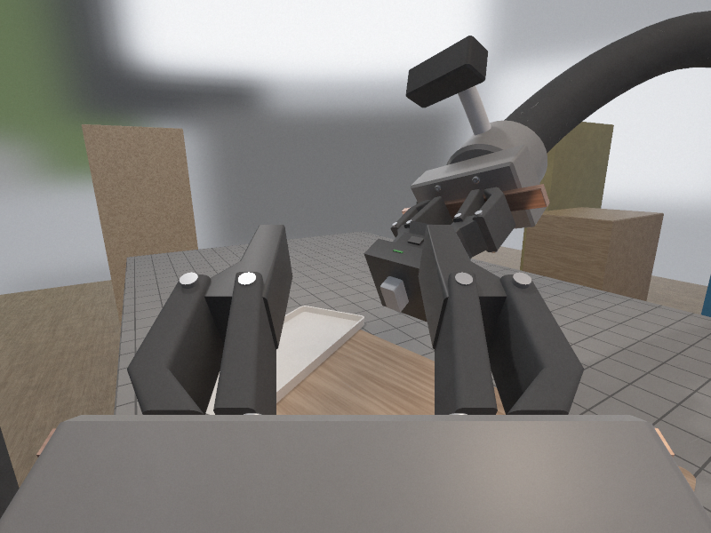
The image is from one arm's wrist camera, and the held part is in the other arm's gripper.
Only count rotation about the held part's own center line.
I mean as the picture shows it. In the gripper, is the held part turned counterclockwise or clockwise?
clockwise
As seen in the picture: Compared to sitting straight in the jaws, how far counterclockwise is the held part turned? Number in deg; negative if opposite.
-17
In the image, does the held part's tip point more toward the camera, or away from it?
toward
